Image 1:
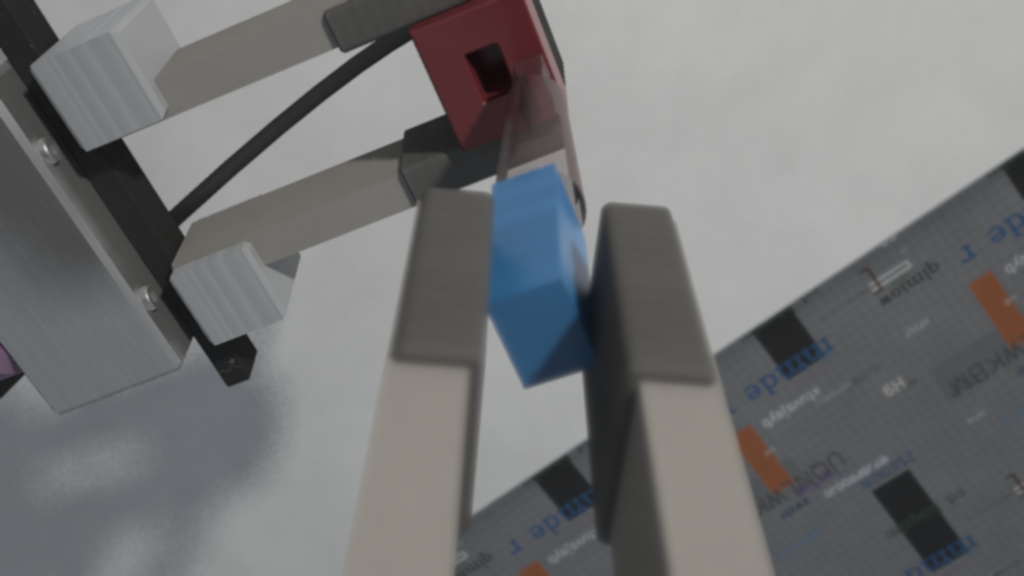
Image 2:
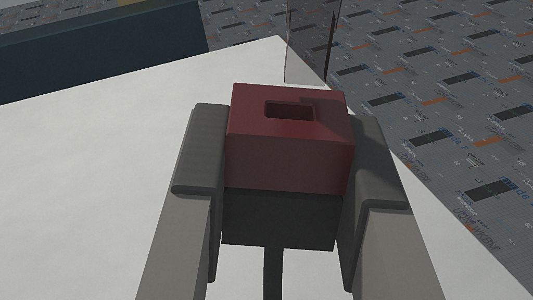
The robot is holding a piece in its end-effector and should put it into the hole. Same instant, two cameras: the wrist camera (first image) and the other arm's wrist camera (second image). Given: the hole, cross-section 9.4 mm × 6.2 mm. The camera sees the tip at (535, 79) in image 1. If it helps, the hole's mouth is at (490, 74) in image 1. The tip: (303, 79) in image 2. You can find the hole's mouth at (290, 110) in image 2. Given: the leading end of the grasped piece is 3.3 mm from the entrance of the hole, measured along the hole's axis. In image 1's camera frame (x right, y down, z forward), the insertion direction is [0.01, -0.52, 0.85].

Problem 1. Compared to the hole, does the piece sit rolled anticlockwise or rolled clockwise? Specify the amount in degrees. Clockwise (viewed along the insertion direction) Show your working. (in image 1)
Across its tip, its midline runs from (522, 84) to (549, 74)
Matched to the hole, that would run from (522, 84) to (549, 74)
So it's rolled about 0°
Answer: 0°

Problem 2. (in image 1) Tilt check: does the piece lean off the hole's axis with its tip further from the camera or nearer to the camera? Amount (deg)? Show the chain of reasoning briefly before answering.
Tip at (535, 79)
50 mm back along its center line: (539, 210)
If it were straight, that would be at (540, 210)
The difference has a component of 0.2 px nearer to the camera
At about 6.74 px/mm, that's 0.2 / 6.74 = 0.0 mm
Its back end leans asin(0.0 / 50) = 0° that way
Answer: 0°

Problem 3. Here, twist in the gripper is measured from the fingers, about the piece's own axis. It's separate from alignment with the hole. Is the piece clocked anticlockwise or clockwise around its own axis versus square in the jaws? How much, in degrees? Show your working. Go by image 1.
Across its tip, its midline runs from (522, 84) to (549, 74)
Square in the fingers, that would run from (521, 78) to (550, 81)
So it's rolled about 26° anticlockwise
Answer: Anticlockwise, 26°

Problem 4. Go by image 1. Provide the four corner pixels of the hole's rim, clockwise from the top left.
(463, 56), (496, 44), (516, 92), (484, 104)

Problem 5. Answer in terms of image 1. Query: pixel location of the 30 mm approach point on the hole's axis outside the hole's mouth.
(485, 141)

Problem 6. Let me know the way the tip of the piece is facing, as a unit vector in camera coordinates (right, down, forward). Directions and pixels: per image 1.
[0.01, -0.52, 0.85]

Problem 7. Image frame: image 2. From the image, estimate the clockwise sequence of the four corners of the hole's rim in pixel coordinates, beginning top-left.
(266, 100), (312, 104), (314, 120), (266, 116)

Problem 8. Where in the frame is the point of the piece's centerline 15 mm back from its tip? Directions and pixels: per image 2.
(313, 9)

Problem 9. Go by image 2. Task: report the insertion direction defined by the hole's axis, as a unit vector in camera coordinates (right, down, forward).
[-0.08, 0.82, 0.57]

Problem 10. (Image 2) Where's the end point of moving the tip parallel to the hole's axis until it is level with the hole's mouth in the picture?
(302, 93)

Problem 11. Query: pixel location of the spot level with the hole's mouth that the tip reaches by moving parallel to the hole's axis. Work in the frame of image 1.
(535, 73)

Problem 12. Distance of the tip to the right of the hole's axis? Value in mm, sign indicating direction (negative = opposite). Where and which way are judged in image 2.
2.0

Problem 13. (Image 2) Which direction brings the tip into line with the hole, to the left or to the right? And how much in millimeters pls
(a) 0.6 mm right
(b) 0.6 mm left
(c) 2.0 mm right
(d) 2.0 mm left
d
